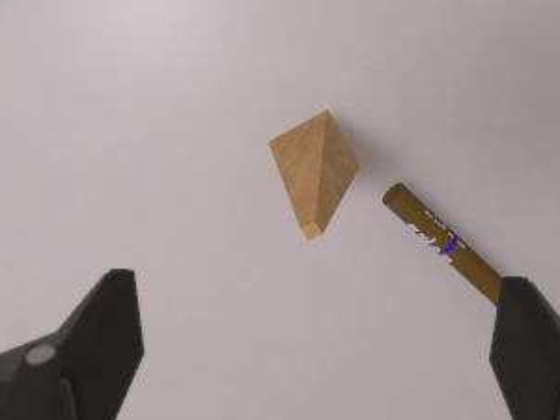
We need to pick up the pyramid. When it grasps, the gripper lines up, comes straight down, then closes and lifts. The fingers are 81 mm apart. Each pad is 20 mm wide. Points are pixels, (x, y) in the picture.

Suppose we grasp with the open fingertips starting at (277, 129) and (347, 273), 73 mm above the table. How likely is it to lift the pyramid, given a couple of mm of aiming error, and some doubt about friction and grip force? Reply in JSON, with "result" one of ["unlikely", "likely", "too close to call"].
{"result": "likely"}
